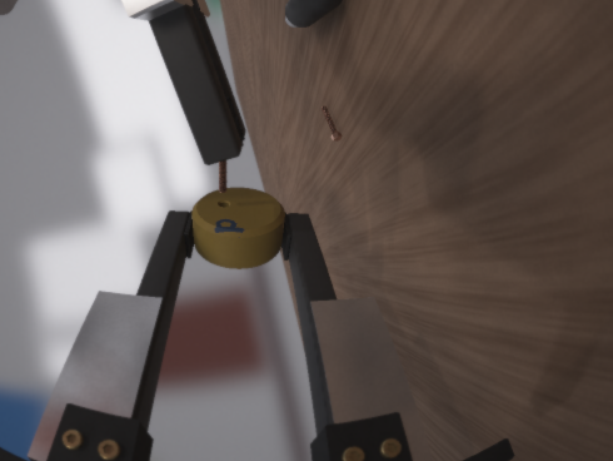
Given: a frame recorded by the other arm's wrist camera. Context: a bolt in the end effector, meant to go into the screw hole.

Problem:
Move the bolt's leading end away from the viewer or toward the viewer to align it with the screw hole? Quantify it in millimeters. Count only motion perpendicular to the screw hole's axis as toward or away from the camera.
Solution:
Away, 1.3 mm
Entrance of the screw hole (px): (224, 203)
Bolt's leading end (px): (222, 191)
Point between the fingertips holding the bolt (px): (228, 147)
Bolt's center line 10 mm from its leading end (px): (222, 166)
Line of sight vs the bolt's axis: 63°

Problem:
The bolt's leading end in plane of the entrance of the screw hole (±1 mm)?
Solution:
No
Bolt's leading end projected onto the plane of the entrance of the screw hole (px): (223, 205)
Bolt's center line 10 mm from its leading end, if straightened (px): (222, 166)
